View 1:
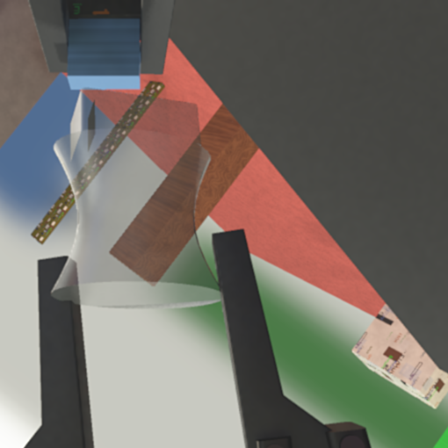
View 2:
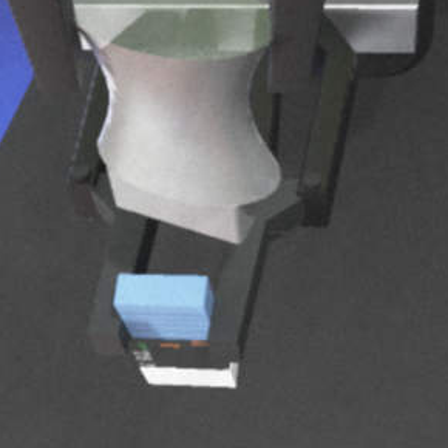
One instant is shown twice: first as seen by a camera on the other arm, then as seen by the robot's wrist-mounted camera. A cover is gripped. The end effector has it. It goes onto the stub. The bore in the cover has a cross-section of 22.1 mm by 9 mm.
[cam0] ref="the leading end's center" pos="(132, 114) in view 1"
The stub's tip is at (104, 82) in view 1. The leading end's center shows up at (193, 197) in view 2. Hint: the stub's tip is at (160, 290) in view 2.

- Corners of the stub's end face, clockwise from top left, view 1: (67, 76), (139, 75), (139, 89), (70, 89)
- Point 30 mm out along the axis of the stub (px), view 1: (101, 179)
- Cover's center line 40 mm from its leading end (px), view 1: (139, 258)
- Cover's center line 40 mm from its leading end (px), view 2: (171, 51)
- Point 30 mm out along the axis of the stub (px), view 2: (130, 221)
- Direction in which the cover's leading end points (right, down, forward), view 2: [0.05, 0.55, 0.83]
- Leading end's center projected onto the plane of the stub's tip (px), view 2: (206, 237)
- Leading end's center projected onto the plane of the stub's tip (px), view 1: (133, 55)

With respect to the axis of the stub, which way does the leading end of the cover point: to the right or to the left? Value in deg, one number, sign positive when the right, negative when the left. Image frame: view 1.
-2.4

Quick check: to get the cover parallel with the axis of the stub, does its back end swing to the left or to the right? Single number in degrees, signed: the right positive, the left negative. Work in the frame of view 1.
-2.4

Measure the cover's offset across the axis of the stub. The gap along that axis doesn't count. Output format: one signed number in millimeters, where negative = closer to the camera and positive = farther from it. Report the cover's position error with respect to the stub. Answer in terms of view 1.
-15

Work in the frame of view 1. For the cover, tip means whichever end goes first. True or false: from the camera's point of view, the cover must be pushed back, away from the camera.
True

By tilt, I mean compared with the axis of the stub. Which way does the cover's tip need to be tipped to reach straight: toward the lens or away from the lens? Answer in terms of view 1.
Toward the lens, by 8.5°.

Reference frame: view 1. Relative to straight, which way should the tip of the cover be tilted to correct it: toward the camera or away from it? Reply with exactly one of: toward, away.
toward

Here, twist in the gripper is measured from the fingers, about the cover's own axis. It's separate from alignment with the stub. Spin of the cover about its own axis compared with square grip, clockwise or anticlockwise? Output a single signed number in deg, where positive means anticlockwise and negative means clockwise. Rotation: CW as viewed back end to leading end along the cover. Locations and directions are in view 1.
-24.6

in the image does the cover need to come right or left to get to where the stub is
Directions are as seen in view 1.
left

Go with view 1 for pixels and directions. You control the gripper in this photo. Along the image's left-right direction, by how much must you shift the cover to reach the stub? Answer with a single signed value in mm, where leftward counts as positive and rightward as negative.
+8 mm

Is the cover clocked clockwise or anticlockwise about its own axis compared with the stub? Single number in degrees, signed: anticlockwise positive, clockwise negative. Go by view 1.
-17.9
